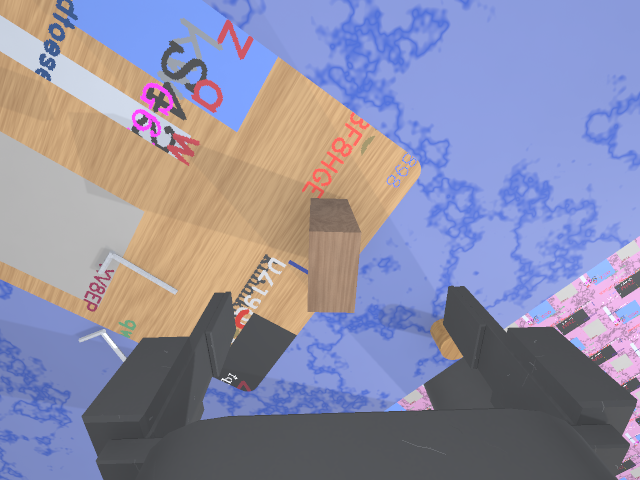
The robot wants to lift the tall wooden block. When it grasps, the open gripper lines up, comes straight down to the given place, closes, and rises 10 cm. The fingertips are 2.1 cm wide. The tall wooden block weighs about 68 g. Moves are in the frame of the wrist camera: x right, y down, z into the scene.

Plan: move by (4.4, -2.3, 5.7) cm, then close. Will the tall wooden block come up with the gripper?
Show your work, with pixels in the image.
Open fingertips: (326, 254) and (477, 251)
Their height above the table: 5.3 cm
Way in: a finger hits the tall wooden block at (324, 287).
Answer: No.

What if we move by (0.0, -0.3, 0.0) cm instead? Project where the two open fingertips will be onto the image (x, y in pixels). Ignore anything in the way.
(234, 305) and (445, 299)

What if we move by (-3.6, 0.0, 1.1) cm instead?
(167, 305) and (364, 300)

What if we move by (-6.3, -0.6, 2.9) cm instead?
(135, 287) and (311, 282)

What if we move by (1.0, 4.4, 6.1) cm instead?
(274, 355) and (422, 351)

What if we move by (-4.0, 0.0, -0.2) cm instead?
(144, 311) and (358, 306)

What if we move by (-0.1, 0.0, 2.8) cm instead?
(245, 299) and (422, 294)

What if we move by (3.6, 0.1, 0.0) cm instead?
(312, 313) and (522, 307)

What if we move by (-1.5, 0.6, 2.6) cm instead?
(220, 310) and (398, 305)
